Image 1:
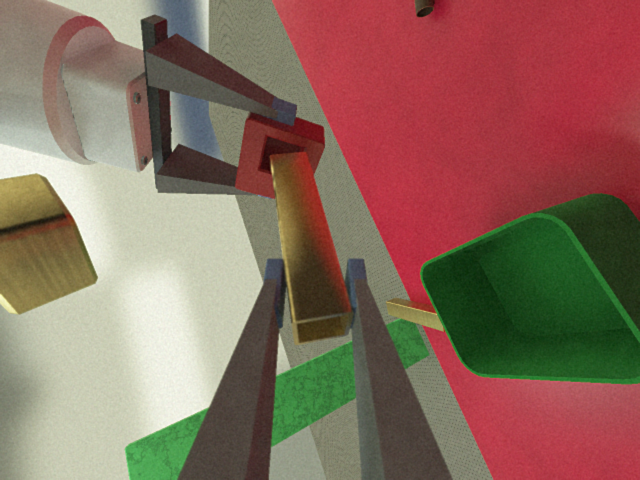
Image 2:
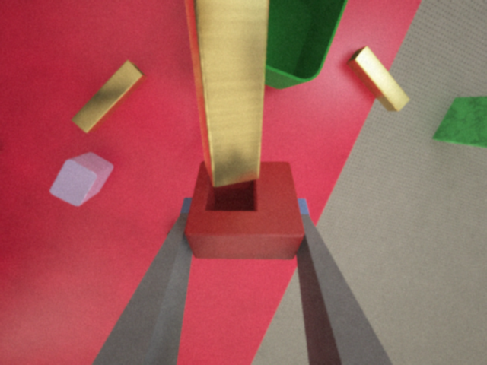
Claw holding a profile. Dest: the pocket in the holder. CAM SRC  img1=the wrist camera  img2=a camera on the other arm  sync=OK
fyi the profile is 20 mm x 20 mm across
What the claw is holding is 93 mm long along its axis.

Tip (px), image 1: (289, 169)
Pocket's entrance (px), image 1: (281, 159)
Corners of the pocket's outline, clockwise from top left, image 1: (267, 136), (304, 148), (294, 179), (259, 169)
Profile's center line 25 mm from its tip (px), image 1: (295, 198)
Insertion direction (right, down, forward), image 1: [-0.01, -0.72, 0.69]
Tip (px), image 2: (231, 170)
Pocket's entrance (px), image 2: (231, 190)
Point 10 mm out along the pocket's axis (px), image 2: (230, 174)
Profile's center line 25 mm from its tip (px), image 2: (228, 113)
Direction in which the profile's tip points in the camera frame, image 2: [0.00, 0.81, 0.59]
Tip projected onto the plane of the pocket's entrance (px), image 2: (231, 181)
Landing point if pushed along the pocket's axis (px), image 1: (290, 162)
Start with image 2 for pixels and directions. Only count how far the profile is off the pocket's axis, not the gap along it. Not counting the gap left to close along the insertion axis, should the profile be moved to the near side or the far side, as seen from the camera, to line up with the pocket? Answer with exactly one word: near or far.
near
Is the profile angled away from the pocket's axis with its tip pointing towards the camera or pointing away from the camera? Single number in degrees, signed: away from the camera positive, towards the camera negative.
-11
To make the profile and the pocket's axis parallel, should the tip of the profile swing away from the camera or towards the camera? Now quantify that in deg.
11 degrees away
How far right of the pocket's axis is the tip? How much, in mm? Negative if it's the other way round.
0
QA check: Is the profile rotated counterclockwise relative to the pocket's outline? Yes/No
Yes
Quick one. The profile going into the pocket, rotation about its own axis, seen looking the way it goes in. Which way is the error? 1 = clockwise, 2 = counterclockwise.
2
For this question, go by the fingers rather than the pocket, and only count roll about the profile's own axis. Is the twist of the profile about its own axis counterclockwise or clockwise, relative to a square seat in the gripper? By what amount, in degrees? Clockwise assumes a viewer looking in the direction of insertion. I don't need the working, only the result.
0 degrees
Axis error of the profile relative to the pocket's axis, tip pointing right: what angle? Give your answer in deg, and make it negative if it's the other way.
-1
